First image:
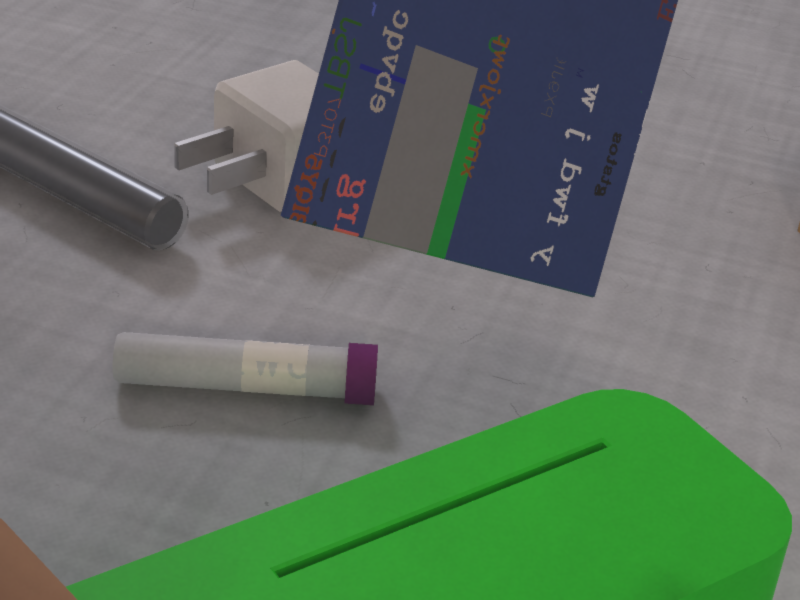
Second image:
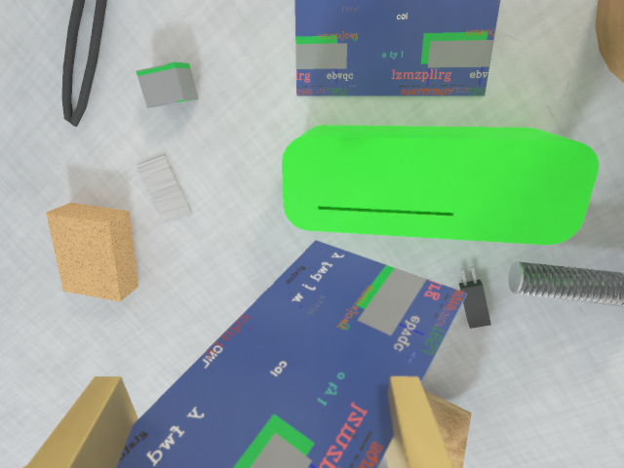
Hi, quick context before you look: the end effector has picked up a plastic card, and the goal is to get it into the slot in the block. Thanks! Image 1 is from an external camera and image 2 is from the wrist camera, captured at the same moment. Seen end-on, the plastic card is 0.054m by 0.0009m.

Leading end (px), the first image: (451, 260)
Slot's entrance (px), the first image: (451, 503)
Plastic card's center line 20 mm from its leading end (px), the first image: (493, 107)
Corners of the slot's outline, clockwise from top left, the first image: (281, 566), (597, 441), (602, 447), (286, 572)
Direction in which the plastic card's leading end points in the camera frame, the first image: [-0.27, 0.96, 0.05]
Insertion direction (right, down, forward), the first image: [-0.07, 0.82, 0.56]
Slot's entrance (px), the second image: (383, 211)
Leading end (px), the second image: (382, 263)
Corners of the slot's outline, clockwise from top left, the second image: (320, 206), (450, 213), (450, 216), (320, 209)
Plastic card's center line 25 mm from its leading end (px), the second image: (341, 317)
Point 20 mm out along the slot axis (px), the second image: (384, 229)
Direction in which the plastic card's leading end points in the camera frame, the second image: [0.59, -0.58, 0.57]
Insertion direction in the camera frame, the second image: [0.17, -0.38, 0.91]
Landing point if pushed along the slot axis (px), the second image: (382, 224)
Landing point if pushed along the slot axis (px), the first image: (428, 477)
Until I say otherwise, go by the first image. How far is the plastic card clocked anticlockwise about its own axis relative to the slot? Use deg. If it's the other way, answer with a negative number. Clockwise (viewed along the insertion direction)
1
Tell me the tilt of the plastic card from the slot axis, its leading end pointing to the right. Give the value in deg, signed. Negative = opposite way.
-9
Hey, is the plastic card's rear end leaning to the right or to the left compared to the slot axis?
Right
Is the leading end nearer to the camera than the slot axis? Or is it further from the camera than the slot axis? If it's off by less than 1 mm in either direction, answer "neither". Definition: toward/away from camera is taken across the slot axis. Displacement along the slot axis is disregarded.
Further
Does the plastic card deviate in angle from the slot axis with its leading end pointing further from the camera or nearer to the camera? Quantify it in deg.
Nearer, 32°
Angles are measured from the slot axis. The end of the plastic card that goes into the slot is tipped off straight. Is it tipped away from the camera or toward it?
toward
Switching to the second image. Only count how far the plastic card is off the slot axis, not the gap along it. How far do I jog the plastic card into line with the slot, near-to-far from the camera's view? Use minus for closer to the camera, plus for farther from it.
-5.9 mm
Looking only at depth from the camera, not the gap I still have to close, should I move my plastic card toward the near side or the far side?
Toward the near side.
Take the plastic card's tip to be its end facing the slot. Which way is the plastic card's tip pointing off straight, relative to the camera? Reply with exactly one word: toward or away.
toward
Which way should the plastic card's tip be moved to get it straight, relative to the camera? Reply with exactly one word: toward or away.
away
